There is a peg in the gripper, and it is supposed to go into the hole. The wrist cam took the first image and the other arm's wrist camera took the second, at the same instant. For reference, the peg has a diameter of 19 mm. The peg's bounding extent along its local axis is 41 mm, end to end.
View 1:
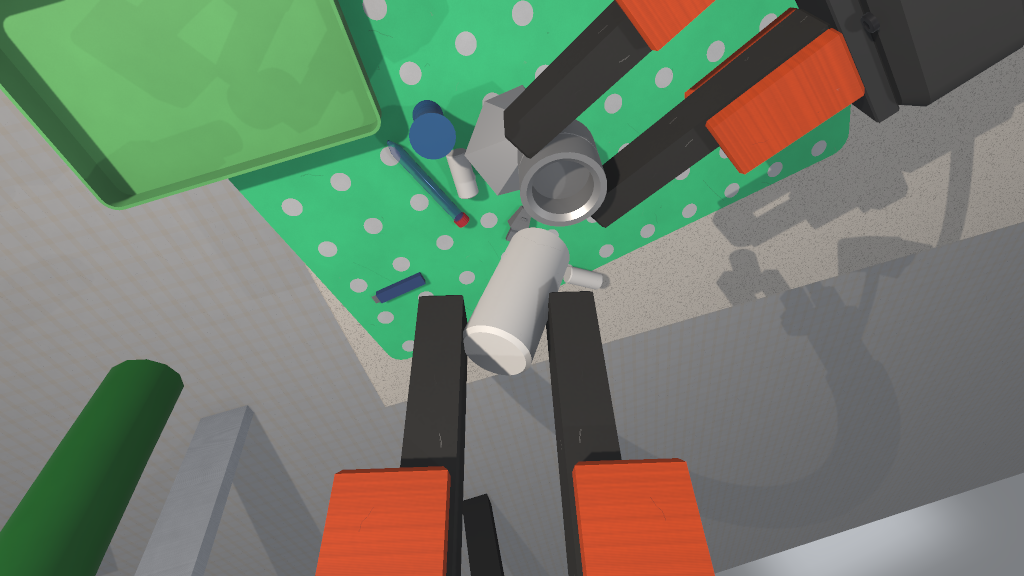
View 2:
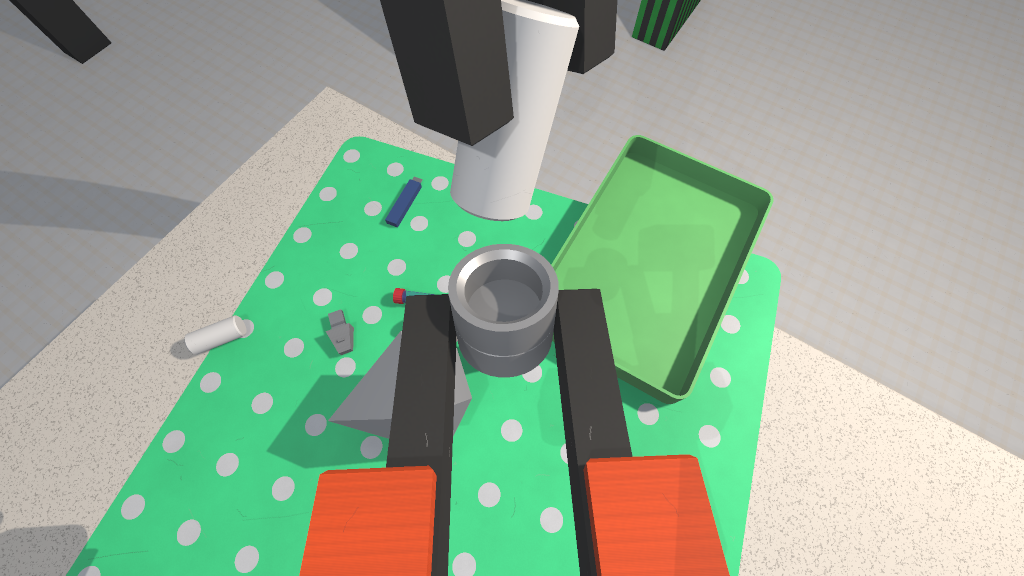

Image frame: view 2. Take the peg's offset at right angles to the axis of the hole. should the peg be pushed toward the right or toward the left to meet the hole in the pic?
toward the right
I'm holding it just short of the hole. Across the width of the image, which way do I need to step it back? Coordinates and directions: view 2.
To the right.
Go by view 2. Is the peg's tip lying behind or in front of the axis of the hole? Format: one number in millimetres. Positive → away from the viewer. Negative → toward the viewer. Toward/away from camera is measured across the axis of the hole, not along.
13.7
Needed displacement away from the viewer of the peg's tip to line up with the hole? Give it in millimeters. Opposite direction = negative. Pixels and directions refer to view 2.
-13.7
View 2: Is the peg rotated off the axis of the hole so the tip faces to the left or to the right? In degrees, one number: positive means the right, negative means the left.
-14.0
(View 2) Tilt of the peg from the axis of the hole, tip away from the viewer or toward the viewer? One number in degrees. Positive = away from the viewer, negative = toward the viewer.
-15.1
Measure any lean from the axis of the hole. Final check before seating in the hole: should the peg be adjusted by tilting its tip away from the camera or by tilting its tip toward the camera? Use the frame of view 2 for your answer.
It should be adjusted by tilting its tip 15.1° away from the camera.
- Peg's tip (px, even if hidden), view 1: (540, 250)
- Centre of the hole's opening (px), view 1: (563, 191)
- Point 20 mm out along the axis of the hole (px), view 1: (571, 232)
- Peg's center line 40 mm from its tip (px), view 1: (495, 351)
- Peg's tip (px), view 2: (489, 203)
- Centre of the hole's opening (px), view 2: (503, 284)
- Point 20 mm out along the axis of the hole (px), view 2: (501, 226)
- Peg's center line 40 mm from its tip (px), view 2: (530, 12)
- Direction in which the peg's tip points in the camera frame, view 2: [-0.22, 0.78, 0.59]
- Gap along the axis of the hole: 14.3 mm
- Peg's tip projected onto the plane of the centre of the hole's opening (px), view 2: (491, 243)
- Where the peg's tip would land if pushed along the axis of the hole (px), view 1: (537, 222)
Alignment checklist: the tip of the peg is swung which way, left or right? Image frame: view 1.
right
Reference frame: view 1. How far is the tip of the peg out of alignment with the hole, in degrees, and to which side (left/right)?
20.2 degrees, right
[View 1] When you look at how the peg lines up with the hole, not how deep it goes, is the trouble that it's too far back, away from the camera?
Yes
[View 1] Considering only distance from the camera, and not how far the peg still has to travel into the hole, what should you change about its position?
Move it closer to the camera
